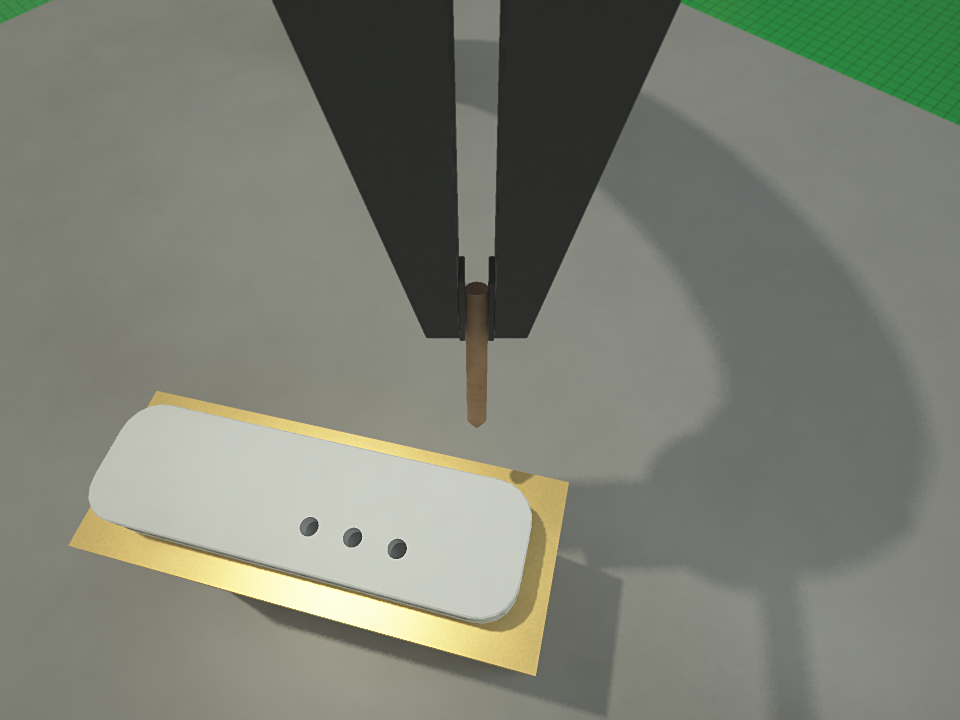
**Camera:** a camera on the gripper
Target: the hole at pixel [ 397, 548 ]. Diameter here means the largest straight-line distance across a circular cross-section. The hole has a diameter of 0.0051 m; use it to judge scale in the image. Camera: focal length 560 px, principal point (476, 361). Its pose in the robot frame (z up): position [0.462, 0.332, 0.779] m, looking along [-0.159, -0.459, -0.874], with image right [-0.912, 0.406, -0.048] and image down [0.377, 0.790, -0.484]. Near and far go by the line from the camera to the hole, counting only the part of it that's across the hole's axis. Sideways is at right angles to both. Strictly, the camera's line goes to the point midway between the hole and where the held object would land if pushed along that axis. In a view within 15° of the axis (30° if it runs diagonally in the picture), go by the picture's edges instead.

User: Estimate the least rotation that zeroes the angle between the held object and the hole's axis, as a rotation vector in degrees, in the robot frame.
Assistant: [-17, 10, 0]
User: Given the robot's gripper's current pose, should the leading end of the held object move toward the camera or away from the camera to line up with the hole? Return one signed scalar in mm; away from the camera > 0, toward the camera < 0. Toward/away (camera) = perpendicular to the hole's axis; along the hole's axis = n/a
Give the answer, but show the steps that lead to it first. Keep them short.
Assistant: Leading end at (476, 426), hole at (397, 548)
Gap along the axis ≈ 17.3 mm
Pushed straight in, it lands at (479, 449)
Its miss has a component of 59.4 px away from the camera
Scale that way ≈ 3.63 px/mm
Offset = 59.4 / 3.63 = 16.4 mm
Answer: -16.4
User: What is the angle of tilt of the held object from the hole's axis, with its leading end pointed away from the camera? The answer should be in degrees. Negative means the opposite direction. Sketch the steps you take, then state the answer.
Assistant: Leading end at (476, 426)
30 mm back along its center line: (476, 333)
If it were straight, that would be at (469, 370)
The difference has a component of 36.5 px away from the camera
At about 4.14 px/mm, that's 36.5 / 4.14 = 8.8 mm
Its tail end leans asin(8.8 / 30) = 17° that way, so its leading end points toward the camera
Answer: -17
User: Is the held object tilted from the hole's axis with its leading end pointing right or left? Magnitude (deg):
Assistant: Left, 10 degrees
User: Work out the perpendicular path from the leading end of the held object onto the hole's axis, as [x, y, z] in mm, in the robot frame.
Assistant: [30.4, 15.6, 0.0]
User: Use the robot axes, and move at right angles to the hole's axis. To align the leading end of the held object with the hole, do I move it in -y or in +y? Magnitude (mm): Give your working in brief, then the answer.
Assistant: Move right ≈ -30.0 mm, along [-1.00, 0.03, 0.00]
Move away from the camera ≈ -16.4 mm, along [-0.03, -1.00, 0.00]
y: -30.0 × 0.03 + -16.4 × -1.0 = 15.5 mm
Answer: +y, 15.5 mm
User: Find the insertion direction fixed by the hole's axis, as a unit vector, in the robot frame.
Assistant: [0.00, 0.00, -1.00]
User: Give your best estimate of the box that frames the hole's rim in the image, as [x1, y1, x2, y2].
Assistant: [387, 538, 406, 559]
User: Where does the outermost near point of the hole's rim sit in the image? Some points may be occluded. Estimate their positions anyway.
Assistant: (400, 558)
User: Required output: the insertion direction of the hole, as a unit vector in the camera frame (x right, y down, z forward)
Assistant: [0.05, 0.48, 0.87]
